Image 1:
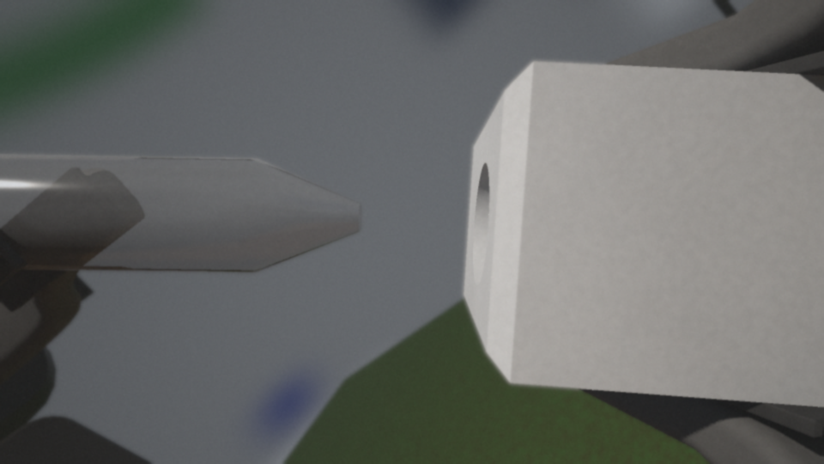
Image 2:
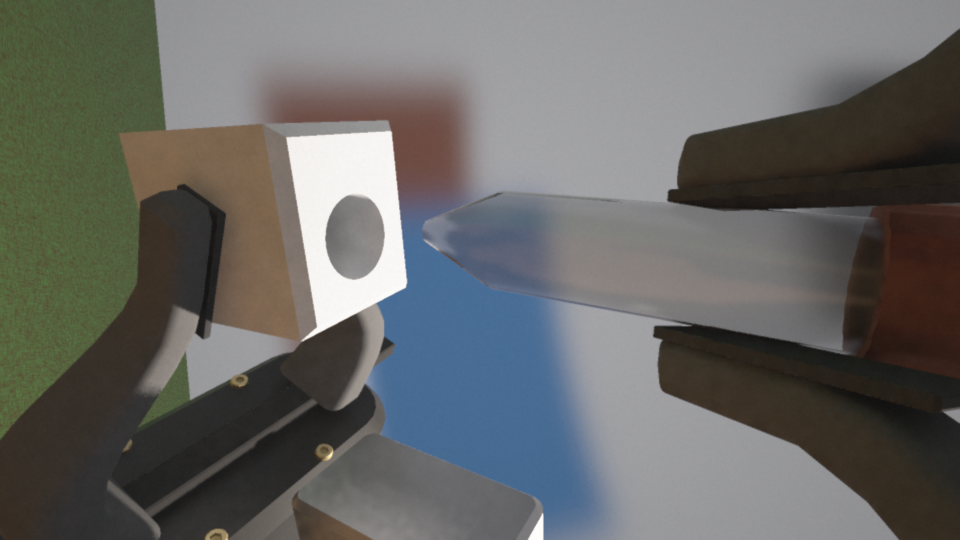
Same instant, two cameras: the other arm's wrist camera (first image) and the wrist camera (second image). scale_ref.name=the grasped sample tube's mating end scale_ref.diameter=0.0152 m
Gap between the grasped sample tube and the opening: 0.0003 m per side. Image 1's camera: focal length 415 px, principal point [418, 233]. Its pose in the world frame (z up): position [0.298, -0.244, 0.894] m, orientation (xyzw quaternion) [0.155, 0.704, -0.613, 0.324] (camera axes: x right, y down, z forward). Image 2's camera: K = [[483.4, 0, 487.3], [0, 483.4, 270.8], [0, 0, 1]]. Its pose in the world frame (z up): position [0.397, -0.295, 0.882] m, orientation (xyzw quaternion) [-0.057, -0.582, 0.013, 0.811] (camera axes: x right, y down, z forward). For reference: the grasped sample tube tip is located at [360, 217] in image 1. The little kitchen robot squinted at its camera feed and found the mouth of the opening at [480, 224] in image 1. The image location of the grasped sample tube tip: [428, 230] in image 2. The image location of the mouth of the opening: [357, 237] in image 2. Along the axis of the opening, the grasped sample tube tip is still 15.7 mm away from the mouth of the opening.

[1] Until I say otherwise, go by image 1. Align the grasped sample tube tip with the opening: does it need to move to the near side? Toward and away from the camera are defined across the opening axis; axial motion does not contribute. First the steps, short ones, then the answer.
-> Image 1: leading end at [360, 217], opening at [480, 224]
Image 2: leading end at [428, 230], opening at [357, 237]
Let g be the gap along the axis, d the offset away from image 1's camera, and s the offset downward in image 1
s ≈ 0.0 mm
In image 1 it looks 15.8 mm out along the axis: 0.99 g + 0.11 d = 15.8
In image 2 it looks -1.9 mm across the axis (down is positive): -0.96 d + 0.28 s = -1.9
Solving: g = 15.7 mm, d = 2.0 mm
So: Yes
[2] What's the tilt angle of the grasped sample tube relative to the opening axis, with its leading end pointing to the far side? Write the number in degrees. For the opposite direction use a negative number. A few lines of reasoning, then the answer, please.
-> If it were straight, the grasped sample tube would be seen about 100° from end-on
It's seen about 98° from end-on
Its rear end leans 100 - 98 = 2° to the near side, so its leading end points to the far side
So: 2
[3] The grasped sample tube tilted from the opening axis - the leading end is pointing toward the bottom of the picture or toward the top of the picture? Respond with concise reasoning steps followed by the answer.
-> Leading end at [360, 217]
30 mm back along its center line: [134, 213]
If it were straight, that would be at [141, 203]
The difference has a component of 10.7 px toward the bottom of the picture
At about 7.45 px/mm, that's 10.7 / 7.45 = 1.4 mm
Its rear end leans asin(1.4 / 30) = 3° that way, so its leading end points toward the top of the picture
So: Up
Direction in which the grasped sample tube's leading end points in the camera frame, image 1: [1.00, 0.01, 0.01]
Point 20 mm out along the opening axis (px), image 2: [451, 244]
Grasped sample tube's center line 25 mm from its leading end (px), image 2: [572, 249]
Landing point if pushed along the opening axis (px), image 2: [355, 226]
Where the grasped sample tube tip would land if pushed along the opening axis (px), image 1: [478, 224]
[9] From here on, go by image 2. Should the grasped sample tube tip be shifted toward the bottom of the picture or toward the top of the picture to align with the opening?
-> Down
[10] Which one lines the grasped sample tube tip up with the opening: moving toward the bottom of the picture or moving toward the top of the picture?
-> Down
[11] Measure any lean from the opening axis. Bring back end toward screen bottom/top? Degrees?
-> Toward screen top, 3°
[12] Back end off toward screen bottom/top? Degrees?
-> Toward screen bottom, 3°
